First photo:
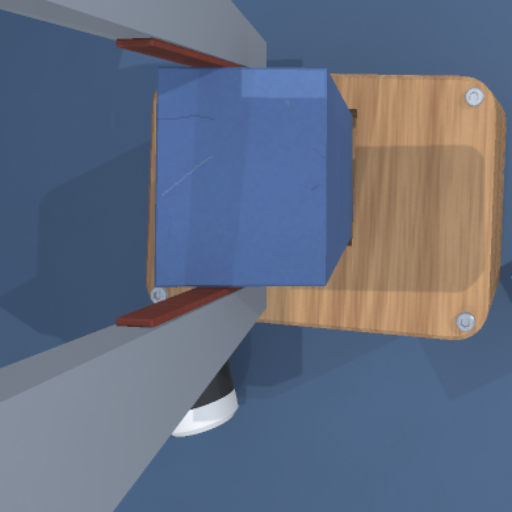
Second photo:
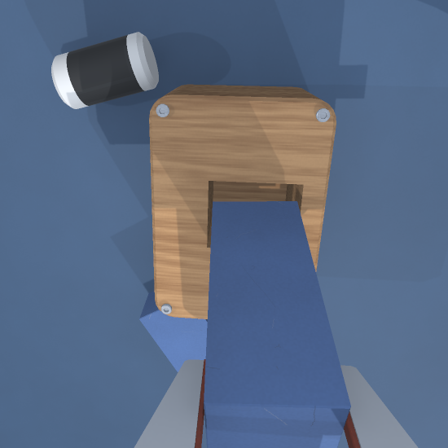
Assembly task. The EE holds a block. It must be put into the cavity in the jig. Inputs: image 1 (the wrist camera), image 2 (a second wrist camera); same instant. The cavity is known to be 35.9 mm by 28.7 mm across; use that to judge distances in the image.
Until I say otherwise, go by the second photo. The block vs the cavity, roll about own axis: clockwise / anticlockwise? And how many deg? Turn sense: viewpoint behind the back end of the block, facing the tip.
anticlockwise, 2°
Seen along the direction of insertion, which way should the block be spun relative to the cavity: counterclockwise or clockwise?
It should be spun clockwise.
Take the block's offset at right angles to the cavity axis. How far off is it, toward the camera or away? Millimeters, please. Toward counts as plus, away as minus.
-2 mm
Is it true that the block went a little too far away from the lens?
Yes
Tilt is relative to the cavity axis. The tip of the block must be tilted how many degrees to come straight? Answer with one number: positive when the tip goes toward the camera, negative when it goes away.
-14°
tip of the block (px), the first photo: (306, 175)
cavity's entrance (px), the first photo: (302, 175)
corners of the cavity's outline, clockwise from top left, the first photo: (254, 106), (357, 109), (351, 246), (249, 239)
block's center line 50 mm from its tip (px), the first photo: (273, 176)
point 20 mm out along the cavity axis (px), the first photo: (271, 177)
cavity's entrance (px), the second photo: (253, 217)
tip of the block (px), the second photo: (253, 226)
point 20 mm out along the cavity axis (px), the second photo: (255, 239)
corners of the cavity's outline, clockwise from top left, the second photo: (208, 180), (303, 184), (295, 252), (207, 247)
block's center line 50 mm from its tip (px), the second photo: (263, 334)
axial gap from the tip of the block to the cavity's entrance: 3 mm
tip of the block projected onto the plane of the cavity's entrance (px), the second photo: (253, 222)
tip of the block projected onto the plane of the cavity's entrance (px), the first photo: (310, 175)
